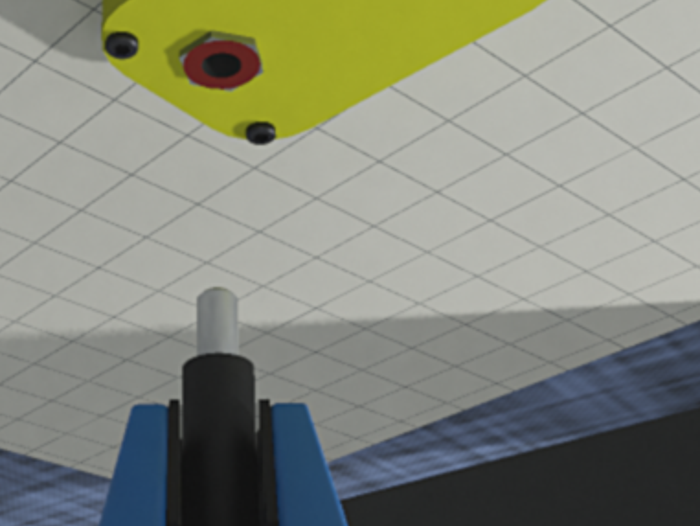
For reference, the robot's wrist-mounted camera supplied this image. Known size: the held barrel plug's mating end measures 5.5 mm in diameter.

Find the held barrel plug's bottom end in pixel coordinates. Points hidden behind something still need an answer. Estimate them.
(216, 294)
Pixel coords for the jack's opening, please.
(221, 65)
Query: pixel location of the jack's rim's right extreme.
(241, 64)
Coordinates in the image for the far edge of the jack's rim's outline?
(221, 78)
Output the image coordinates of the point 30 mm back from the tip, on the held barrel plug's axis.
(220, 510)
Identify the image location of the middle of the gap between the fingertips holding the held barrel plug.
(219, 449)
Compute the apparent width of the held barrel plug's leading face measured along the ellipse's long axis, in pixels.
29 px
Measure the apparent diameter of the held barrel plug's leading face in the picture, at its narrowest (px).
14 px
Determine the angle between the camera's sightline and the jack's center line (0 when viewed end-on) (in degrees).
51°
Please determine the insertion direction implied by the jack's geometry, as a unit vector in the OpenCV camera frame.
[0.00, -0.87, 0.49]
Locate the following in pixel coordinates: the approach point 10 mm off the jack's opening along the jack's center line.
(222, 119)
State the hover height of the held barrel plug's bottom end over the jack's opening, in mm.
39.0 mm
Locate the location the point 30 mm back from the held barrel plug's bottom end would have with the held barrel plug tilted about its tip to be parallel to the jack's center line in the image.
(220, 511)
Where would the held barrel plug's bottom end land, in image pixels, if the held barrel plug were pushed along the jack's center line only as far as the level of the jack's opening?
(212, 63)
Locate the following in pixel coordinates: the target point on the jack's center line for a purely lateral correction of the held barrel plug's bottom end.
(226, 295)
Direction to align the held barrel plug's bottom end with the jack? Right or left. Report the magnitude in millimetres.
right, 1.3 mm
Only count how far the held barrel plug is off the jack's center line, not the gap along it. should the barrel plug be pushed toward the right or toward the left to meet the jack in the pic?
toward the right
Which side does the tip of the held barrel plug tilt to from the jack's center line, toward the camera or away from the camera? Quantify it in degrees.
away, 1°
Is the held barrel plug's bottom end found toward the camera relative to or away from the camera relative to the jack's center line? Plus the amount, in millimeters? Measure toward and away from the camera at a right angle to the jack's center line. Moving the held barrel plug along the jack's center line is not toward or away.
toward, 0.5 mm
